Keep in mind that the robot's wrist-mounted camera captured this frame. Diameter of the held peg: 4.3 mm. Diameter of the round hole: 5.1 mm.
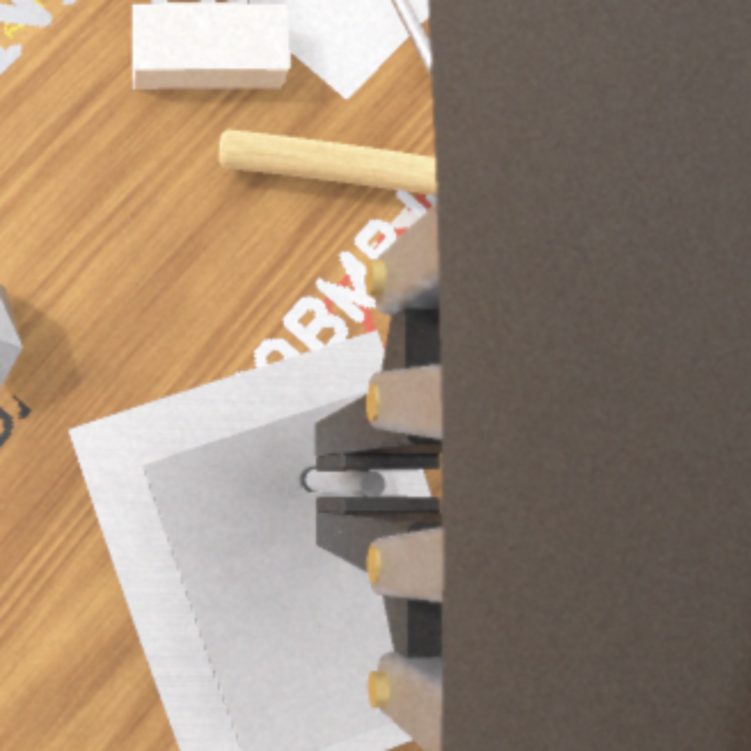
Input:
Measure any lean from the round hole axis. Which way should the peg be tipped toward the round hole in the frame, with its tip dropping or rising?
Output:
dropping
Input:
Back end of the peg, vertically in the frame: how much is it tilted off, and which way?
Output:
2°, down
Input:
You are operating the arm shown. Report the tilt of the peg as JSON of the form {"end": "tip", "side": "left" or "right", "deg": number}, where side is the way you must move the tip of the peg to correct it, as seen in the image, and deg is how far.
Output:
{"end": "tip", "side": "right", "deg": 5}
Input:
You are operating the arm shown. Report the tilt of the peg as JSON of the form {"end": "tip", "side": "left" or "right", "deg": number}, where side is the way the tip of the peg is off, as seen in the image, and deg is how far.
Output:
{"end": "tip", "side": "left", "deg": 5}
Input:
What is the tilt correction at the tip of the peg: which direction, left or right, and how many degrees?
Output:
Right, 5°
